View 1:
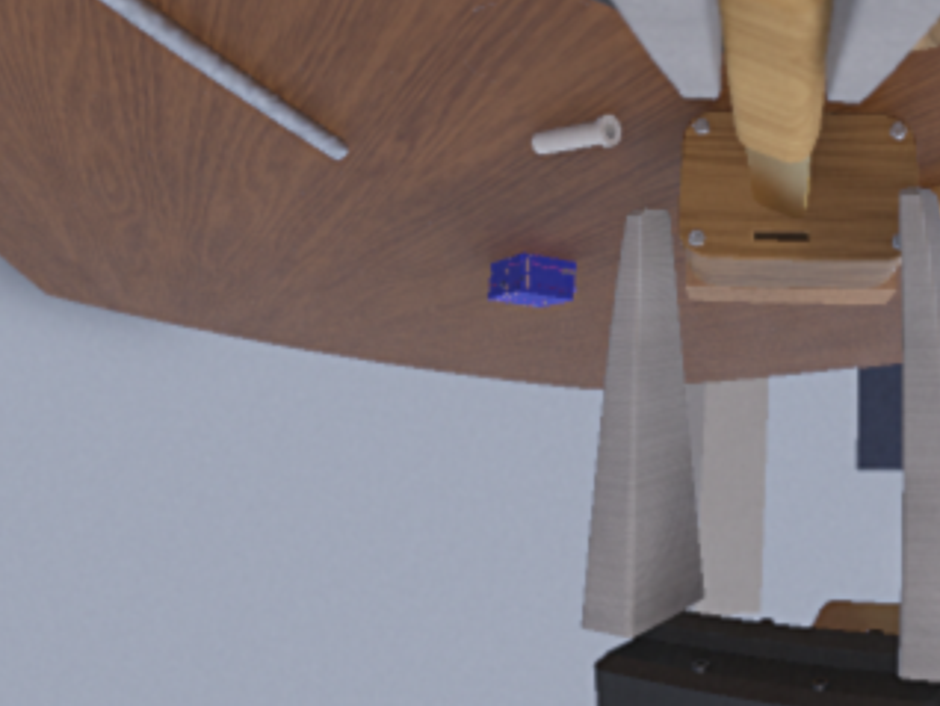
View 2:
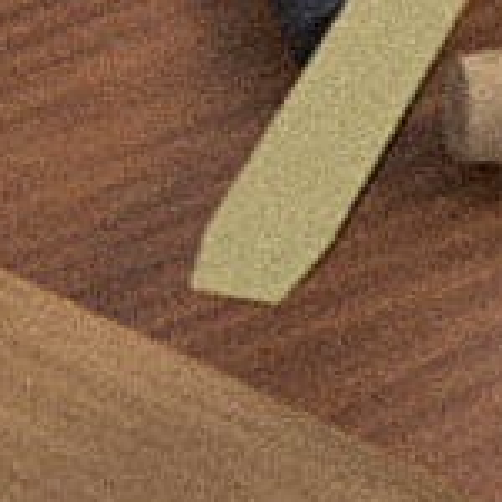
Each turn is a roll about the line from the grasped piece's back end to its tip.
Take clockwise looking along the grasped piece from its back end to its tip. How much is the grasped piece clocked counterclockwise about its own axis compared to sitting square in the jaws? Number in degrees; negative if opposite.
-21
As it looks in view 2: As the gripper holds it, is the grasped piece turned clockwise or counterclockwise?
Counterclockwise
